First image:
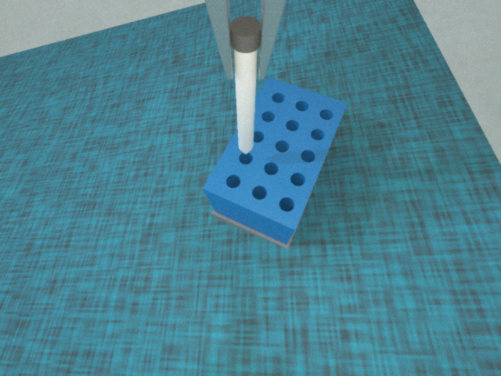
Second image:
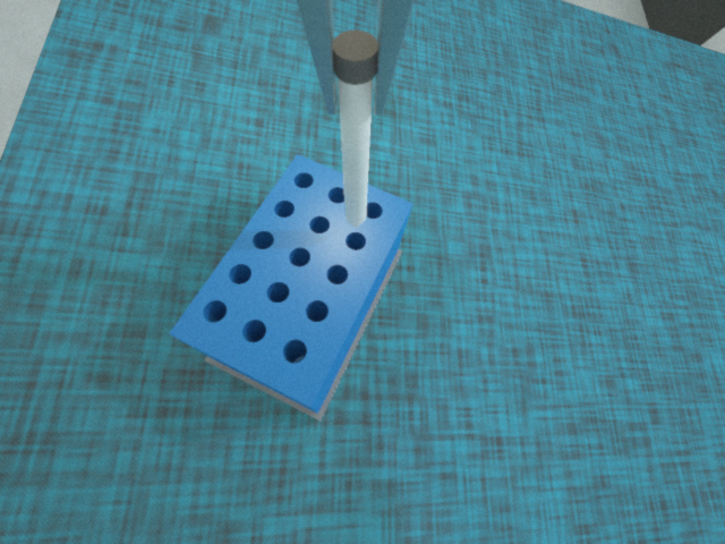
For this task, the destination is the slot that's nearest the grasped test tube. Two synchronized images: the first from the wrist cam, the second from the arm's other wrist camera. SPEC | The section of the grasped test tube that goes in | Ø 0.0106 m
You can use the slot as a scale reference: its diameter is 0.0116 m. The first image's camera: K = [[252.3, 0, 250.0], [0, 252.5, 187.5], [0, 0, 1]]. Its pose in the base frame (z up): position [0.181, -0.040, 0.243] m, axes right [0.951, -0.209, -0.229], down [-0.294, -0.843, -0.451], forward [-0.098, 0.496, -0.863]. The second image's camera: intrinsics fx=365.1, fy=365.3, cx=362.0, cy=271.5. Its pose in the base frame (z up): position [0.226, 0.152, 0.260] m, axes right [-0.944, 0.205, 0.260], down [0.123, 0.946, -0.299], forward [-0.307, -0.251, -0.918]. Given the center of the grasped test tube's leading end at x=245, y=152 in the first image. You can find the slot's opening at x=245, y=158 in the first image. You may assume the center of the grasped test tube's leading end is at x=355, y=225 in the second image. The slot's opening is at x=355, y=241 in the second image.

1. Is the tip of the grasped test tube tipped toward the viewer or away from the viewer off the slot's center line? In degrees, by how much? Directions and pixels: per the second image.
Away, 1°
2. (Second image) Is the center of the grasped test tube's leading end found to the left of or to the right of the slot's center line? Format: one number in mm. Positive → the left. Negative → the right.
0.8
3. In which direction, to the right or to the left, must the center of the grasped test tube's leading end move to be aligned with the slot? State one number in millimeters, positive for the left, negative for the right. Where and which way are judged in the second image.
-0.8
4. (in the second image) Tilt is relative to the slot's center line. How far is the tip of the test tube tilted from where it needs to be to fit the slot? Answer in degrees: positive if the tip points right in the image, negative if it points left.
+3°
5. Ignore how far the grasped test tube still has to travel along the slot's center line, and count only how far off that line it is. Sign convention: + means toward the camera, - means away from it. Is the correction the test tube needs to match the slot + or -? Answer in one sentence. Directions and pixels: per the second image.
The correction is +.
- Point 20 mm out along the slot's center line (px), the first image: x=244, y=145
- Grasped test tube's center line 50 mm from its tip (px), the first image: x=245, y=108
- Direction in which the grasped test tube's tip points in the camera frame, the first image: [-0.02, 0.39, 0.92]
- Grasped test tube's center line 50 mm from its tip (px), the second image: x=355, y=162
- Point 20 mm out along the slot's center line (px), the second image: x=357, y=222
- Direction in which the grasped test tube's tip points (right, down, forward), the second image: [-0.02, 0.39, 0.92]
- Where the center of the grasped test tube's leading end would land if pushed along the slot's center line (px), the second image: x=354, y=237
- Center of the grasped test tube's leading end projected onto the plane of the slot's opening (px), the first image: x=246, y=160
